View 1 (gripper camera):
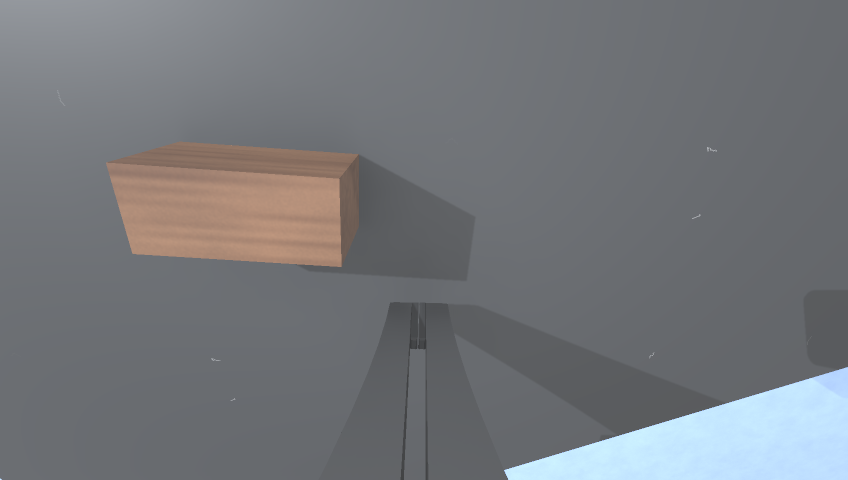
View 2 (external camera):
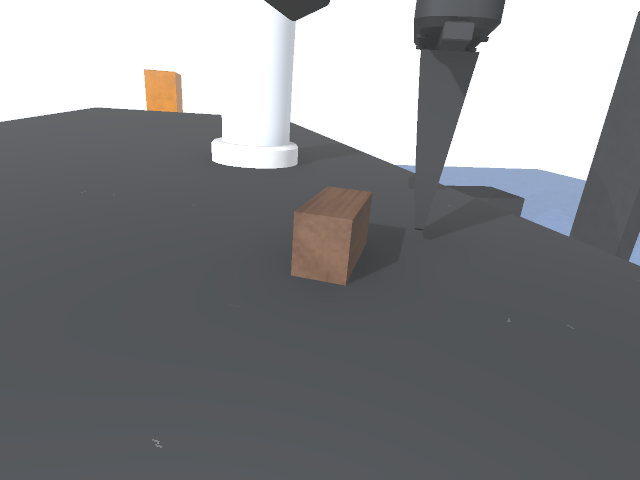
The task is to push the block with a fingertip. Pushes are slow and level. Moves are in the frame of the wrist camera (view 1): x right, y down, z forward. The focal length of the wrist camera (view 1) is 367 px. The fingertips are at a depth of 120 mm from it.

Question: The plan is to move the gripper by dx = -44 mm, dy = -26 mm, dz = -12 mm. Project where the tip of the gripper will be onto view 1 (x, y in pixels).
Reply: (269, 226)

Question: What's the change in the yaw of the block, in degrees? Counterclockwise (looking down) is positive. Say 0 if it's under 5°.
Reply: 0

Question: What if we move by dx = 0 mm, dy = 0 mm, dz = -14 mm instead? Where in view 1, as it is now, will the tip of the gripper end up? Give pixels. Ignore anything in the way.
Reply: (418, 315)
